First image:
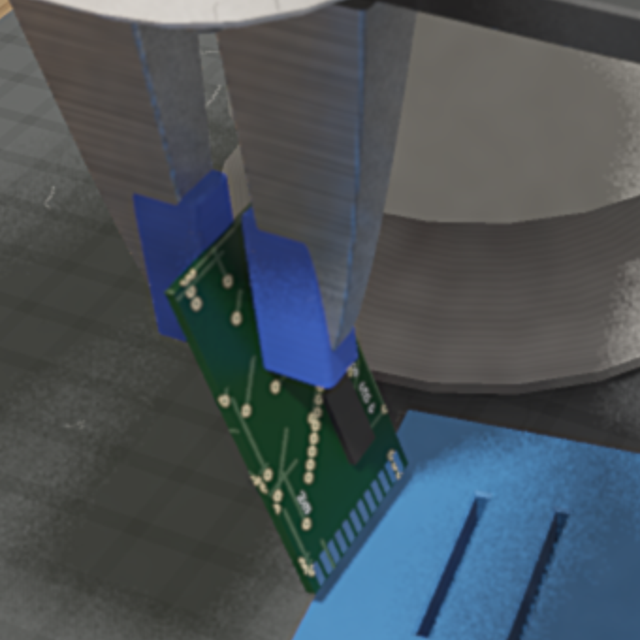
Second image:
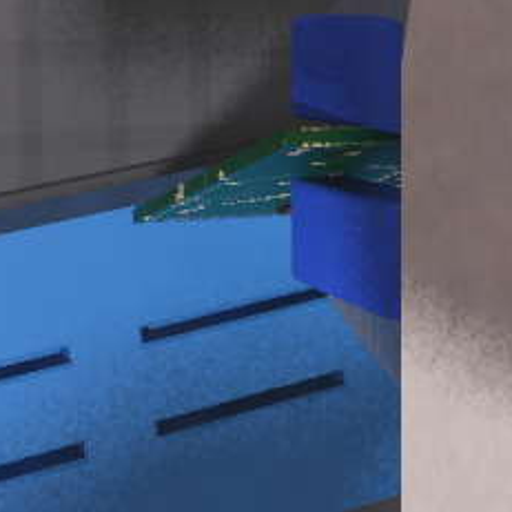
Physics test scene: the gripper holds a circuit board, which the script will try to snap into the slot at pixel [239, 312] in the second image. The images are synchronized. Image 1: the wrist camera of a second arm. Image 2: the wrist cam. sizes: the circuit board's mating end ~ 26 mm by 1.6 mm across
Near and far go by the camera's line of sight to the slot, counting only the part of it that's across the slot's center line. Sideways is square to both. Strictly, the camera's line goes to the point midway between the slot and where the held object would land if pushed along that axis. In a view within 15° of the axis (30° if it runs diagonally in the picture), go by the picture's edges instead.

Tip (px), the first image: (359, 527)
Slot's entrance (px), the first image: (453, 561)
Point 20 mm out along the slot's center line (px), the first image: (446, 460)
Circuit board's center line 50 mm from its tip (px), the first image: (232, 239)
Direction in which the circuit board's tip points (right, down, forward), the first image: [0.26, 0.83, 0.50]
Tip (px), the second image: (231, 212)
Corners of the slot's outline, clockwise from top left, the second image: (142, 328), (330, 281), (332, 296), (144, 344)
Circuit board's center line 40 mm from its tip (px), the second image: (364, 156)
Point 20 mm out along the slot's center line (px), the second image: (303, 347)
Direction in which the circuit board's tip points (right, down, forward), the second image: [-0.30, 0.26, 0.92]
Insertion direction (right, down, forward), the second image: [-0.34, 0.00, 0.94]
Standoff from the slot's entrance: 3 mm
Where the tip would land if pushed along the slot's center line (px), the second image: (222, 208)
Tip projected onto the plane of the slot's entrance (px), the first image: (361, 543)
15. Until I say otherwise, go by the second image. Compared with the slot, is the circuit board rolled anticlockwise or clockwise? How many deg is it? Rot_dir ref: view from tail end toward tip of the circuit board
Clockwise, 9°
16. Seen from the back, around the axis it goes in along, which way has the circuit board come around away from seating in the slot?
Clockwise
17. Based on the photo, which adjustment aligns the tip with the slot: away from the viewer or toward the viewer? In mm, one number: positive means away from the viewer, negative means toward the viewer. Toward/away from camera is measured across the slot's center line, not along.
+8
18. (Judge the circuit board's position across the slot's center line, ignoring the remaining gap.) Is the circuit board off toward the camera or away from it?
toward
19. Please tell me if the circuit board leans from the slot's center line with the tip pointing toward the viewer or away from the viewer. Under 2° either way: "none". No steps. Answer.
Away
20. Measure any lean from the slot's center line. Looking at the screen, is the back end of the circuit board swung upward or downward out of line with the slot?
upward
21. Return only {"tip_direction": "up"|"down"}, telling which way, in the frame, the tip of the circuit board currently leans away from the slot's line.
{"tip_direction": "down"}
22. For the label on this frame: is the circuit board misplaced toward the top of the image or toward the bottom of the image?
Top
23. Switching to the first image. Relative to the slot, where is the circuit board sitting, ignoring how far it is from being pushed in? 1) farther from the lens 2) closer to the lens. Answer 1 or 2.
1
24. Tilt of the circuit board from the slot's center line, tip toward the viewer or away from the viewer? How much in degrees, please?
Toward, 7°
